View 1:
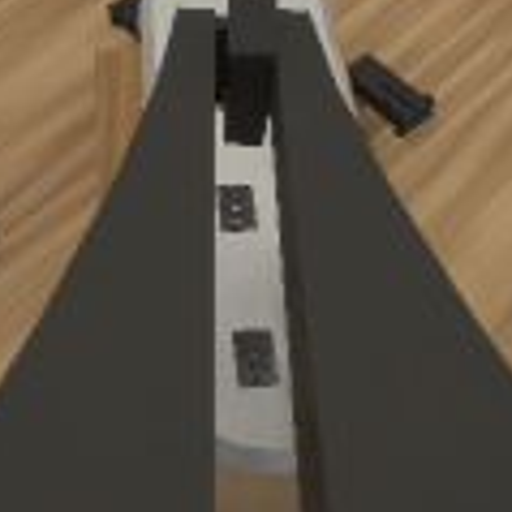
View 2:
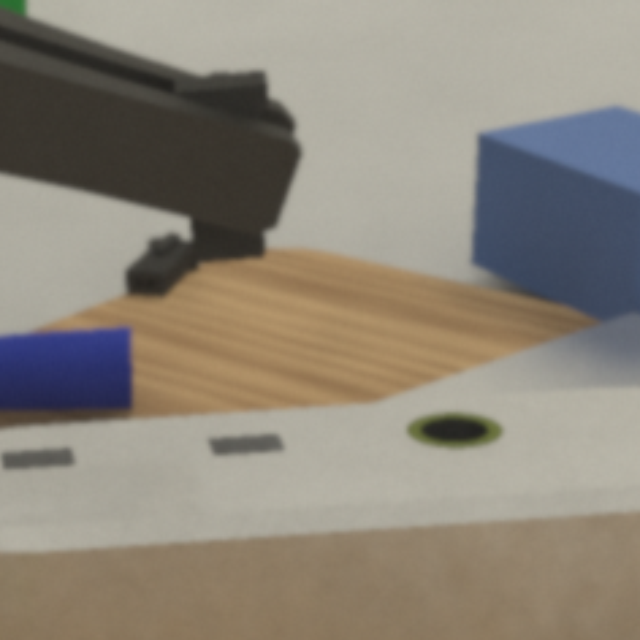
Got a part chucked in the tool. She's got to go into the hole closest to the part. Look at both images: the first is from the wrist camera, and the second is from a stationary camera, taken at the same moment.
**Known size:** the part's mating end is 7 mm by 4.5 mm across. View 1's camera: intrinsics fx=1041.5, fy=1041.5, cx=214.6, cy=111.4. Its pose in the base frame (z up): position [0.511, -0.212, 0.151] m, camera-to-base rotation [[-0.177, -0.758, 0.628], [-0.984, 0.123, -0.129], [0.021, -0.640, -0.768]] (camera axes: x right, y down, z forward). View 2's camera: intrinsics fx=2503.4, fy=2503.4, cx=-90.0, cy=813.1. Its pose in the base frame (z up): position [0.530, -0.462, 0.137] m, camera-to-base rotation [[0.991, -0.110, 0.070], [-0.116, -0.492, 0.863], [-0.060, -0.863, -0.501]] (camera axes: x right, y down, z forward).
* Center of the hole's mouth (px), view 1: [236, 207]
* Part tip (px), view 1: [243, 121]
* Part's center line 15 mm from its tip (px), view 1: [251, 32]
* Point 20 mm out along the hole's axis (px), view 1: [243, 107]
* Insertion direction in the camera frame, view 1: [-0.02, 0.64, 0.77]
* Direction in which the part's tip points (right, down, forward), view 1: [-0.03, 0.60, 0.80]
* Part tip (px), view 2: [228, 254]
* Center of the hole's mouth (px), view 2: [246, 444]
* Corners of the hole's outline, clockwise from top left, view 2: [207, 438], [278, 433], [286, 451], [213, 456]
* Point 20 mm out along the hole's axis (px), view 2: [247, 250]
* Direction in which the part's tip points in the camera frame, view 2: [0.11, 0.86, 0.51]
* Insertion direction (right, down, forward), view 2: [0.06, 0.86, 0.50]
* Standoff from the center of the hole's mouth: 20 mm
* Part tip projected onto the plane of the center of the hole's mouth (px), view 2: [227, 445]
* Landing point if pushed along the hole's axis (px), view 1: [237, 219]
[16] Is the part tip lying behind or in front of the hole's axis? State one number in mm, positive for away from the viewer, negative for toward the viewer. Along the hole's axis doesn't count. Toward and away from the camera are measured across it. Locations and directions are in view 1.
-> -2
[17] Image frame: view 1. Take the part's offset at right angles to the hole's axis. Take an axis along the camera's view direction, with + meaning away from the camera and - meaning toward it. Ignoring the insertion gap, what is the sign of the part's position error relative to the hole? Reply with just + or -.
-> -
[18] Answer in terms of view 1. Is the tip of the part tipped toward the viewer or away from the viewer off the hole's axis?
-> Away
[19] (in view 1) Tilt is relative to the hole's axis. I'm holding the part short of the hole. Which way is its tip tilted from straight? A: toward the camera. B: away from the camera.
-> B
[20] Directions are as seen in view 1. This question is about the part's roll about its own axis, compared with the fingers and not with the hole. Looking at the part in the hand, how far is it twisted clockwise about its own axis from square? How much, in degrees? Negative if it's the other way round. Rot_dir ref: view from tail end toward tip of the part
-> 0
